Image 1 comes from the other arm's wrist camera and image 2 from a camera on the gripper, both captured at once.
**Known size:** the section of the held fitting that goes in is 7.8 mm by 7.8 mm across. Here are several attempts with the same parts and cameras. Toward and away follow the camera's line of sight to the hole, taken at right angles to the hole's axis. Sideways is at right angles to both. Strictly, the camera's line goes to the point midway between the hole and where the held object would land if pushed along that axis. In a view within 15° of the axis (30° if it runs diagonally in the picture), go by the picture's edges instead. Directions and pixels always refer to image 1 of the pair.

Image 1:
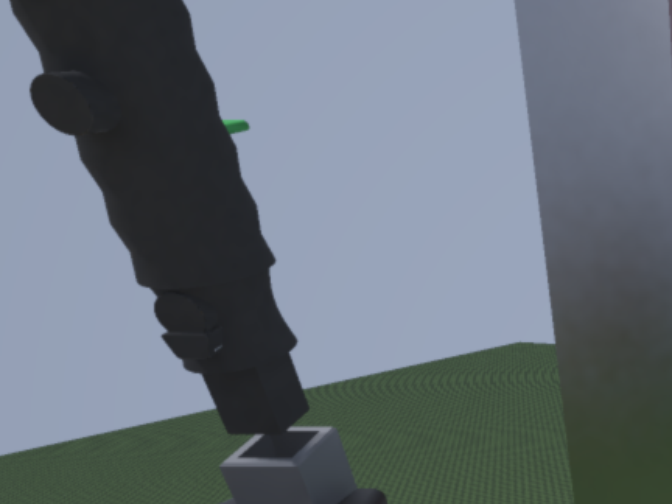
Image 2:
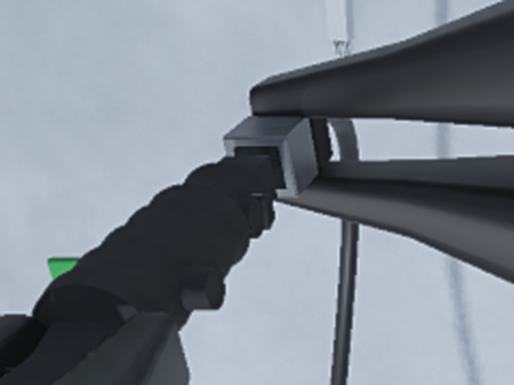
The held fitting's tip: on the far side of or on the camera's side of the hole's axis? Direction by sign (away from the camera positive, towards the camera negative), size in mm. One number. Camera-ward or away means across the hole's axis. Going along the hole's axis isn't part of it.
0
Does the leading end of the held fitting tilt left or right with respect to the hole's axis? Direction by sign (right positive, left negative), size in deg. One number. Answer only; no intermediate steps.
0
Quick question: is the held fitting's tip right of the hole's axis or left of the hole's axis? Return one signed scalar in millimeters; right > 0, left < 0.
0
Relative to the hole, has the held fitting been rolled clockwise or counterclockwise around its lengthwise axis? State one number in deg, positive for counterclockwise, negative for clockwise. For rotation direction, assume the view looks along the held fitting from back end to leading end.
0
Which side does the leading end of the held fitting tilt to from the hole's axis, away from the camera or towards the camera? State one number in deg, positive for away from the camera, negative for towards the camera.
0
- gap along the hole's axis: 4 mm

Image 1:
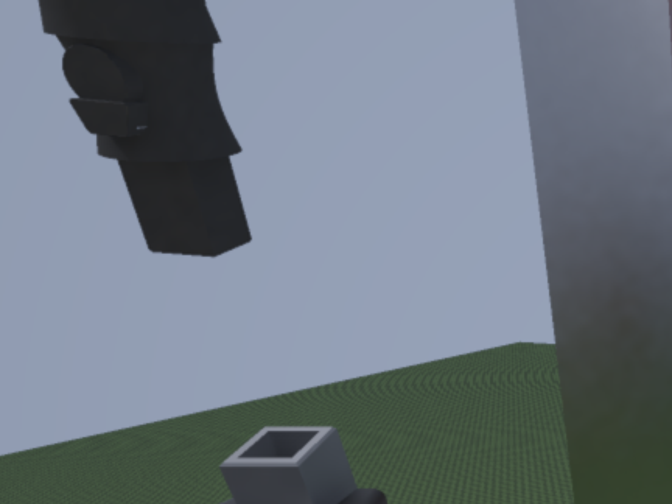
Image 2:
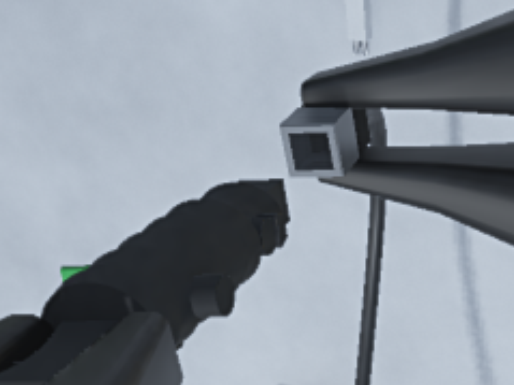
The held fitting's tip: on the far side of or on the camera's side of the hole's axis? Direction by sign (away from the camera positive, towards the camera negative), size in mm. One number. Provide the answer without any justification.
-2
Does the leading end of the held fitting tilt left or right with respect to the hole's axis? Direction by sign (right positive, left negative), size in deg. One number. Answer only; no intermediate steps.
-4
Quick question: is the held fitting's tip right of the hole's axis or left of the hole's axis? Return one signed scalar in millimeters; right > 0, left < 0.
0
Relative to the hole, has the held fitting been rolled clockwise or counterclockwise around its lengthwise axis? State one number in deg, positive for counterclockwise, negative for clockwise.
0
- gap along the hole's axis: 30 mm

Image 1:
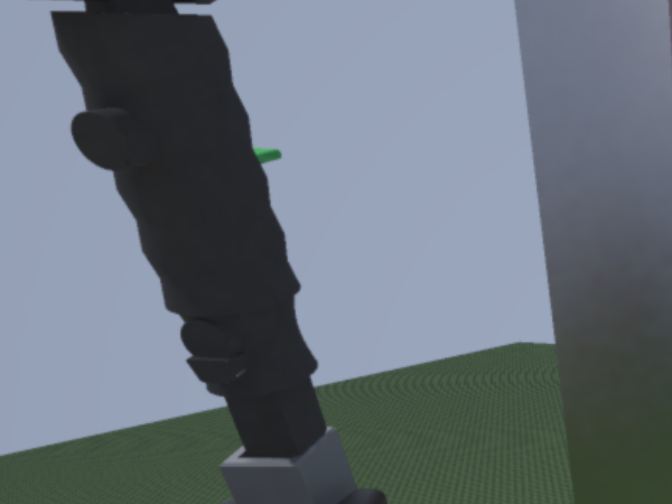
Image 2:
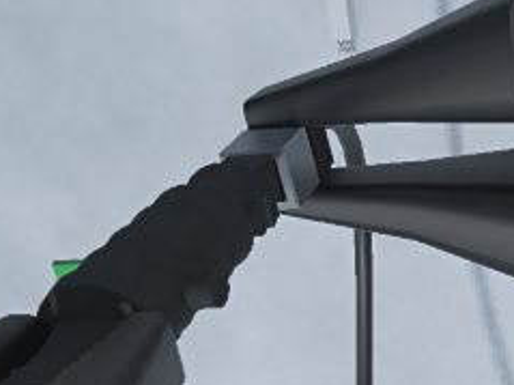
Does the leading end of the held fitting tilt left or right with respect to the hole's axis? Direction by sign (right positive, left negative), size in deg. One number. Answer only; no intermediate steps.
-1
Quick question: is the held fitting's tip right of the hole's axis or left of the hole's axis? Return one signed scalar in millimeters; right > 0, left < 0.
1
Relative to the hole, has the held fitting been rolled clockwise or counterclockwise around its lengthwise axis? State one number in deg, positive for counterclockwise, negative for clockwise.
-2
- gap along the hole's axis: 0 mm

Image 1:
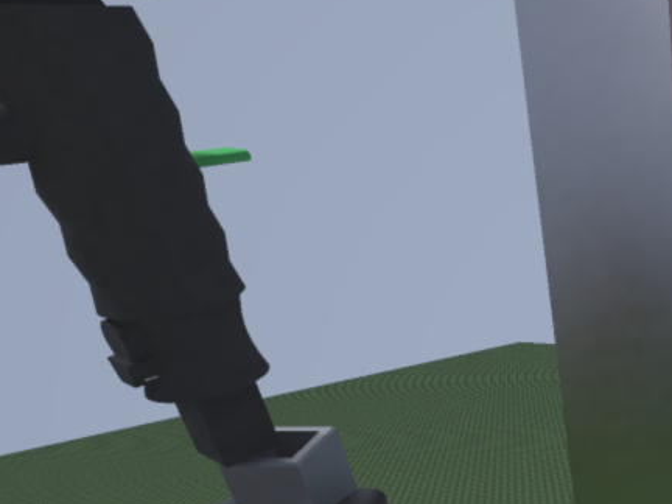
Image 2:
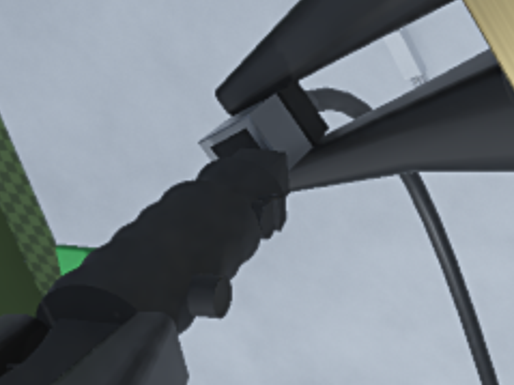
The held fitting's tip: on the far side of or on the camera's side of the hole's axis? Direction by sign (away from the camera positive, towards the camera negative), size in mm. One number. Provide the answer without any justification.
0
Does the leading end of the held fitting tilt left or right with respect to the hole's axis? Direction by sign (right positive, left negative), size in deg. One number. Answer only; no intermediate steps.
0
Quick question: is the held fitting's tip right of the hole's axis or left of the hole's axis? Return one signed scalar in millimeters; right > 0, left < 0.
-5
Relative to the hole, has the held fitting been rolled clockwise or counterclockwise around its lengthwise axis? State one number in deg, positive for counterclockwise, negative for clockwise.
-32
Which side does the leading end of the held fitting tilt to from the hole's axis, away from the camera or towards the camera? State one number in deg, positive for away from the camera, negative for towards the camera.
0
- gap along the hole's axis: 1 mm
